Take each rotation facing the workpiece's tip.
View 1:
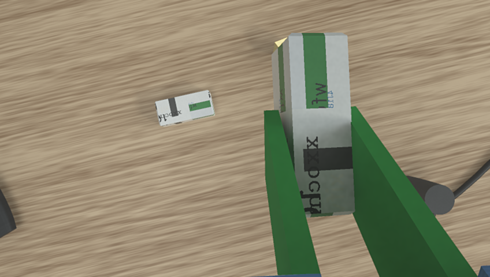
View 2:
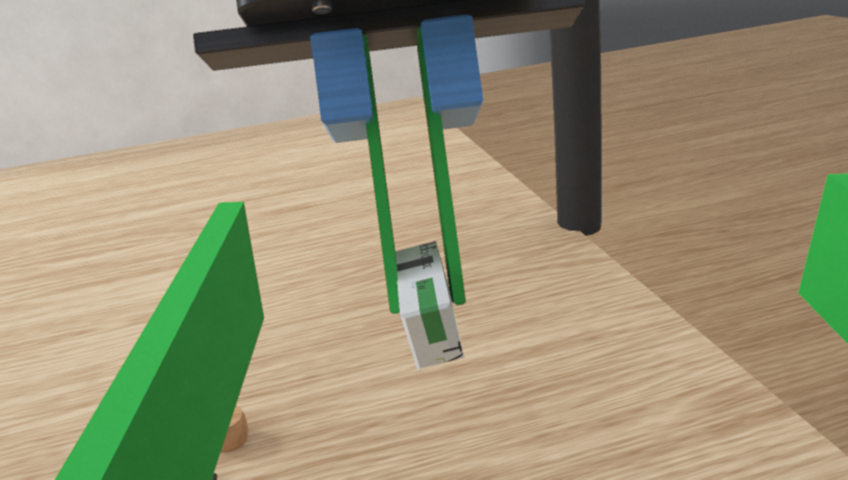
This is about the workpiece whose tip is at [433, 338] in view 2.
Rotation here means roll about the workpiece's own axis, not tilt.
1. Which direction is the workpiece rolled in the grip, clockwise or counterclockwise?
Counterclockwise
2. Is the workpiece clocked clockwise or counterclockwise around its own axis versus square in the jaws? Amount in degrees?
Counterclockwise, 8°
